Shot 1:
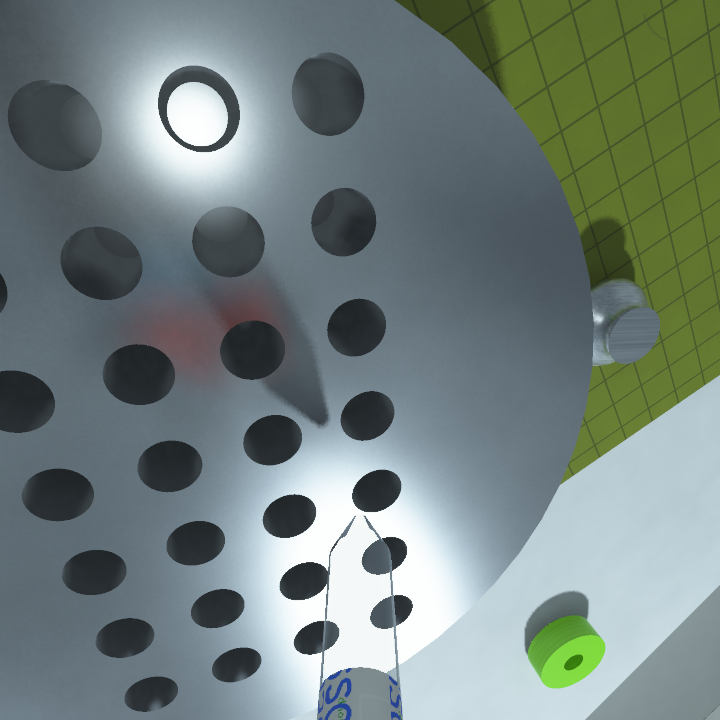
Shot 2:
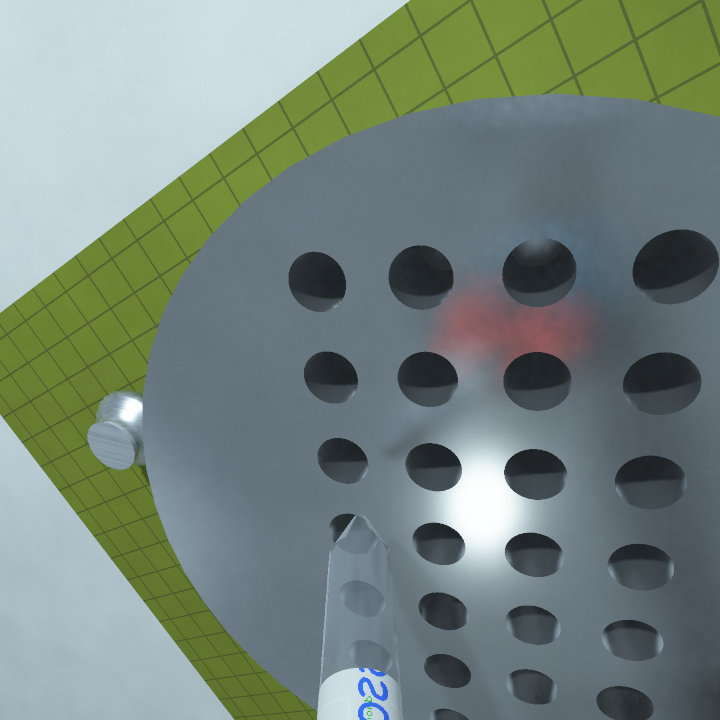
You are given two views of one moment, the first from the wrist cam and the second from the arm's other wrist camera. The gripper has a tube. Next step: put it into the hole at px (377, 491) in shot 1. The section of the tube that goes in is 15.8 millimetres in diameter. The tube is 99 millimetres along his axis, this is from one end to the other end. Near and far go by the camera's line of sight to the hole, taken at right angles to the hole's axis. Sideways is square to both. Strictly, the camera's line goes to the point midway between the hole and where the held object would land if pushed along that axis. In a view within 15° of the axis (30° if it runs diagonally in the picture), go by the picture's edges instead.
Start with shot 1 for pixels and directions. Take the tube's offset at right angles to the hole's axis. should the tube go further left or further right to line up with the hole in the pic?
further right

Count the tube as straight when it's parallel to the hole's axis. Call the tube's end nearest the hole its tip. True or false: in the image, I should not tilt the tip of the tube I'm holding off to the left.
False

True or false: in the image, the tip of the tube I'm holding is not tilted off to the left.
True

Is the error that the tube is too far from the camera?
No

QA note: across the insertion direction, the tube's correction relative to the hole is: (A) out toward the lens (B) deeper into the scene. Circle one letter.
B

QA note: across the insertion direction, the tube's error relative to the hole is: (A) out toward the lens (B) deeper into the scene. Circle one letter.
A

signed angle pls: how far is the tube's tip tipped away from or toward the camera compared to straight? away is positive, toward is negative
+6.1°

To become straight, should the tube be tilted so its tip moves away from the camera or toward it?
It should be tilted so its tip moves toward the camera.

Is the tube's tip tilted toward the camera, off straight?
No.
